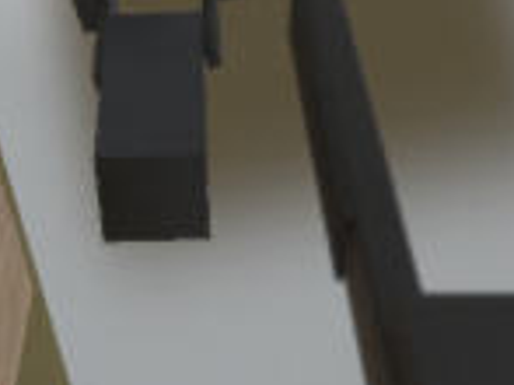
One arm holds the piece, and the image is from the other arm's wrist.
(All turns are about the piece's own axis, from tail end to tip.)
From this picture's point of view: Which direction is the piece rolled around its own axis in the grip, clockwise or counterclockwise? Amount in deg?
clockwise, 12.7 degrees
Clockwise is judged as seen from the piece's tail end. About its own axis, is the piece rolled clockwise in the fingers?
no
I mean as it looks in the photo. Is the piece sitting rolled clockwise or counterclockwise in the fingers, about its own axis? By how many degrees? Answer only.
clockwise, 12.7 degrees
